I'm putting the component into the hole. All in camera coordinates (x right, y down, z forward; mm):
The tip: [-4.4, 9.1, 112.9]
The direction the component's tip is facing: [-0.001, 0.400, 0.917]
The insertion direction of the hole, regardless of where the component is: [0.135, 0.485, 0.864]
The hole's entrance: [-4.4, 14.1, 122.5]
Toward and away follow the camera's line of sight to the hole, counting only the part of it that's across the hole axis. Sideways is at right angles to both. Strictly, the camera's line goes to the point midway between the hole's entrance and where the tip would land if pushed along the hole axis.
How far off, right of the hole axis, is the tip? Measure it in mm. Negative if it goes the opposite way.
1.2
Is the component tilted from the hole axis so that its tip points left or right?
left
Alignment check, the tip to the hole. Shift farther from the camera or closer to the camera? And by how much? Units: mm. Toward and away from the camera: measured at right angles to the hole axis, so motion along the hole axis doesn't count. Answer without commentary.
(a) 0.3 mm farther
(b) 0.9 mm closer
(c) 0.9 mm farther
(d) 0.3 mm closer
c
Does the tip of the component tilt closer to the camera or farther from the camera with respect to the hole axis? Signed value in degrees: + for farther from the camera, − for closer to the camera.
8
